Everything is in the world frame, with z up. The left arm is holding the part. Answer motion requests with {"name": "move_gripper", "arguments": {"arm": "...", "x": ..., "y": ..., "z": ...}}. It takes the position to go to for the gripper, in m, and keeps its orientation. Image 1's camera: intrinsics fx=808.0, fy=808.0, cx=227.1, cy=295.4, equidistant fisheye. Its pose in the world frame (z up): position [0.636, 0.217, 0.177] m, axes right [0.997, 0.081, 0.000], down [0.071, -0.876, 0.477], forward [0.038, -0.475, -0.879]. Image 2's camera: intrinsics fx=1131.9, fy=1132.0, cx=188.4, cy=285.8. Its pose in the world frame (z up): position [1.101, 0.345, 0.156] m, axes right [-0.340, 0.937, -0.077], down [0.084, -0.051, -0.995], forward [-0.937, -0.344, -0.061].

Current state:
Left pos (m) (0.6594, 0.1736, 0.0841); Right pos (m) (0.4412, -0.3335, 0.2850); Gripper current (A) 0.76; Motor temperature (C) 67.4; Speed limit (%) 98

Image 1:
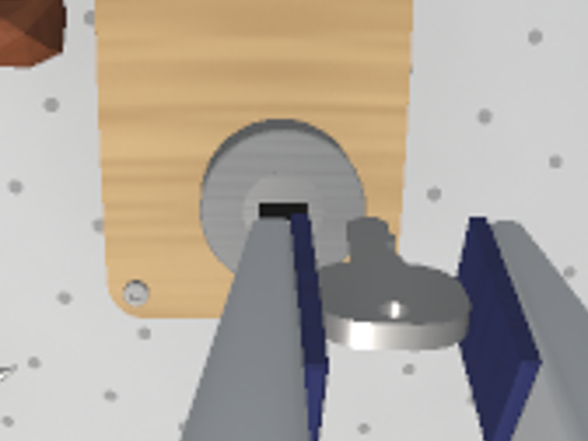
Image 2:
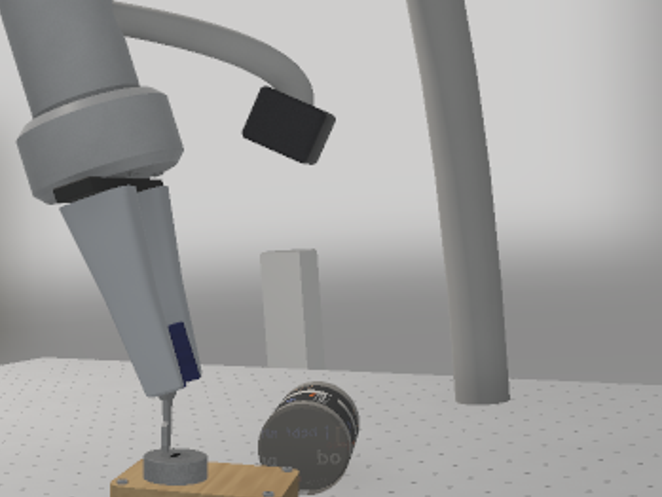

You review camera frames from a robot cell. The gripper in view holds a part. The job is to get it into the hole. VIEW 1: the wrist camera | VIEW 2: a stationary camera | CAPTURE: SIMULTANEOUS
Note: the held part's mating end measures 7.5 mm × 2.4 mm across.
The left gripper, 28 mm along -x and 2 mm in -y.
{"name": "move_gripper", "arguments": {"arm": "left", "x": 0.6314, "y": 0.1716, "z": 0.0841}}
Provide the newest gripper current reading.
0.76 A
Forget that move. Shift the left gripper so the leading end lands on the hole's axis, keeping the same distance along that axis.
{"name": "move_gripper", "arguments": {"arm": "left", "x": 0.6457, "y": 0.1730, "z": 0.0840}}
